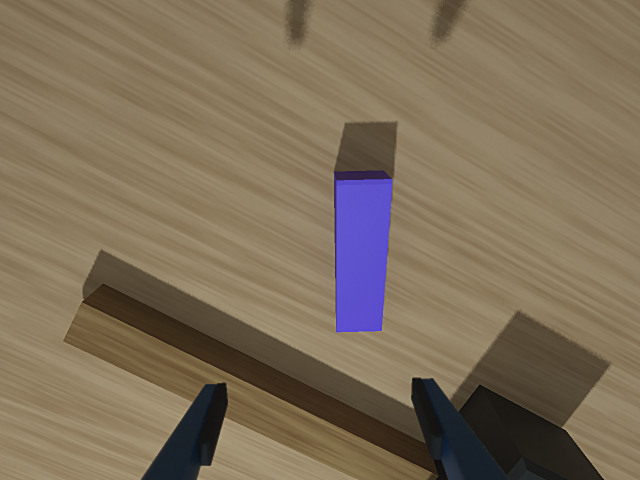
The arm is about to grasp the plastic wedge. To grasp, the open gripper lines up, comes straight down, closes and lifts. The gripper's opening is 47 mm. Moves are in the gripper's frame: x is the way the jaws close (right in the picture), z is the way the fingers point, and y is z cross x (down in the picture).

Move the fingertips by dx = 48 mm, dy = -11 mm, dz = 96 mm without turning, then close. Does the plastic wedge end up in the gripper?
No

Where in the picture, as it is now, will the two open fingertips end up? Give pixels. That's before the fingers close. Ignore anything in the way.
(369, 240) and (474, 237)

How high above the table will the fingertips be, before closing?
12 mm
